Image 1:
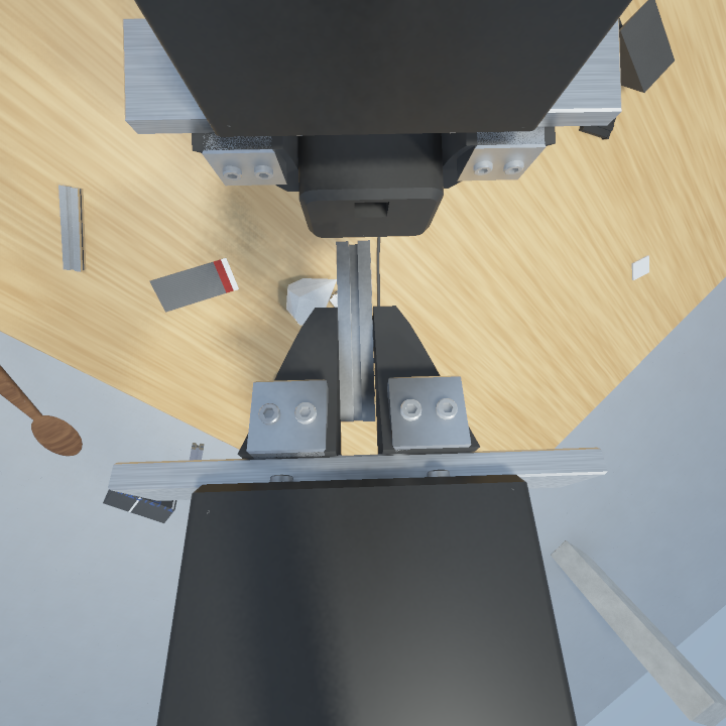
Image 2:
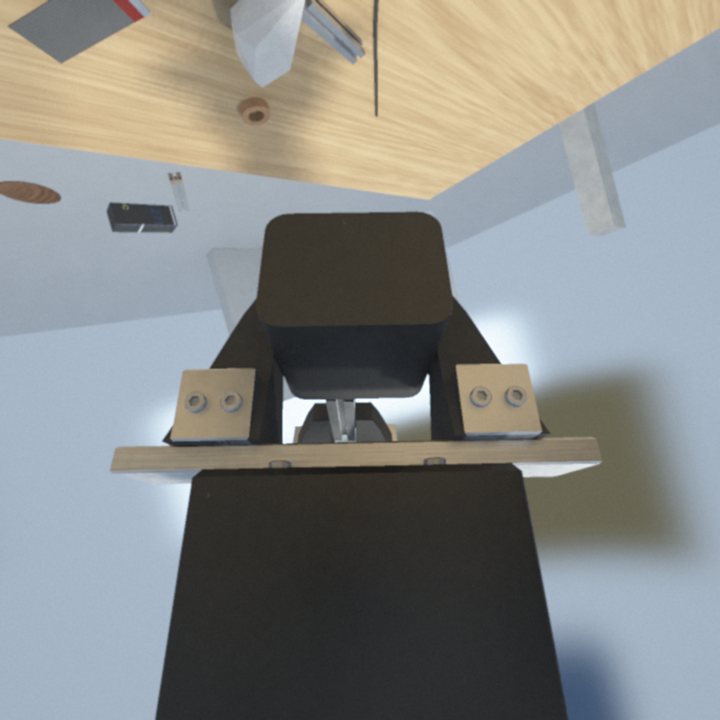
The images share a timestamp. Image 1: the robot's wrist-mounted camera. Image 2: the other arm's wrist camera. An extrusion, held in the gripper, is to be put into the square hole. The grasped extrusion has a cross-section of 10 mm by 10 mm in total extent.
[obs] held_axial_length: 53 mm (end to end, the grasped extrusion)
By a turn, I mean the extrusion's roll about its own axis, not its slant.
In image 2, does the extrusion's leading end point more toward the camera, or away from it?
toward
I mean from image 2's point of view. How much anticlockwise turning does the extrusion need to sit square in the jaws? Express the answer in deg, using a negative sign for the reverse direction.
+4
